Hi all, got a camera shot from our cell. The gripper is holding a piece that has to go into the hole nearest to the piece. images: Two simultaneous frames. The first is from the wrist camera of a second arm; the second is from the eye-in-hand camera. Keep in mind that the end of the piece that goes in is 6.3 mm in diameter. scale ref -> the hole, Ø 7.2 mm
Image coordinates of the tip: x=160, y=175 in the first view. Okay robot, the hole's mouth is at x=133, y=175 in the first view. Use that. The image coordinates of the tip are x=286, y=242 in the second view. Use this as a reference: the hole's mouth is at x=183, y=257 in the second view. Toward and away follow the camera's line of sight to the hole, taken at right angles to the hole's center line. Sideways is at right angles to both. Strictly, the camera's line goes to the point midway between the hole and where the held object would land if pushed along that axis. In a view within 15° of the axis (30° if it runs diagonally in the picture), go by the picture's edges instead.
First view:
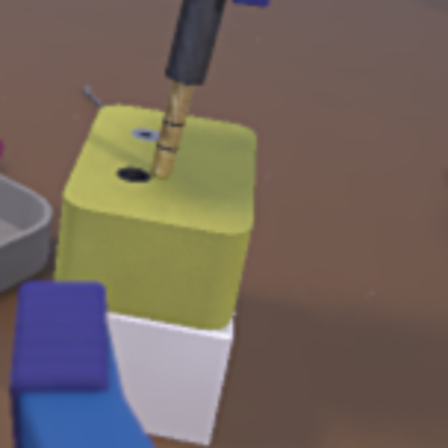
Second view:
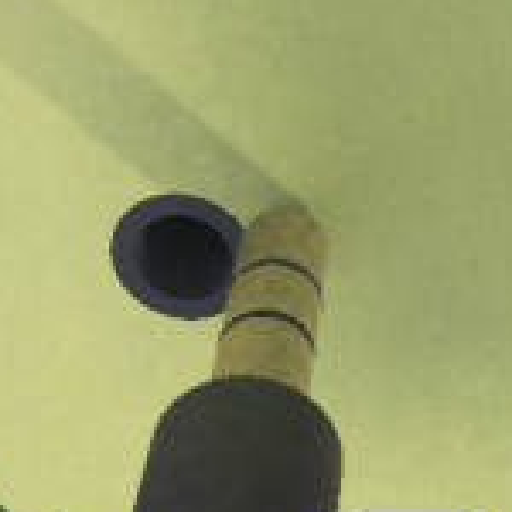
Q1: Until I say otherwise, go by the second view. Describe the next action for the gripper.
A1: Swing the piece's back end 3° left and 5° farther from the camera, pivoting on its tip. Shift the piece 6.5 mm left and 4.4 mm farther from the camera. Then guide it straight in.
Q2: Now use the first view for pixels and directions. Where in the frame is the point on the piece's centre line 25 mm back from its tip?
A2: x=180, y=95
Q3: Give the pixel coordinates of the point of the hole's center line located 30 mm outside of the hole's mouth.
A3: x=148, y=78
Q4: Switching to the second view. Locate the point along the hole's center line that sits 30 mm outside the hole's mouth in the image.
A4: x=87, y=500
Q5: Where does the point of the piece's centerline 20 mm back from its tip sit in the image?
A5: x=261, y=378
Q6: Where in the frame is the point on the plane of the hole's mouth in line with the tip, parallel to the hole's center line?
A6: x=286, y=239
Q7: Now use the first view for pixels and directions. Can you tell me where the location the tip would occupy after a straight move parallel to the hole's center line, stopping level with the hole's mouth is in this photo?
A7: x=160, y=176
